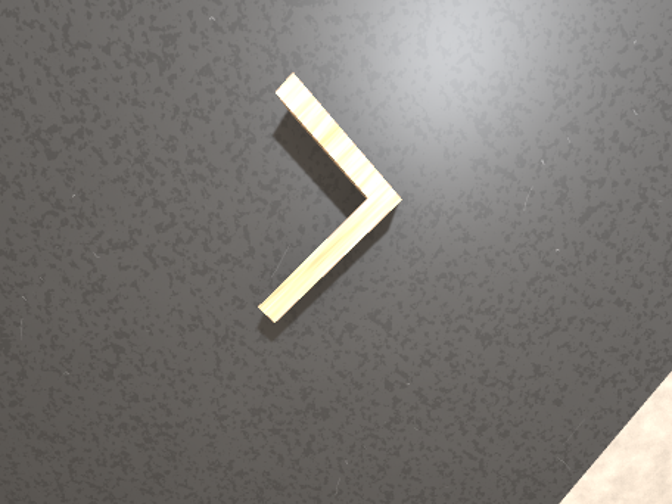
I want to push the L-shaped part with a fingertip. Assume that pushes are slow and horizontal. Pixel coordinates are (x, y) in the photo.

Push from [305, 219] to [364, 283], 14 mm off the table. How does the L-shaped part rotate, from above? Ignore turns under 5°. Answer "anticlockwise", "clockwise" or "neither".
anticlockwise
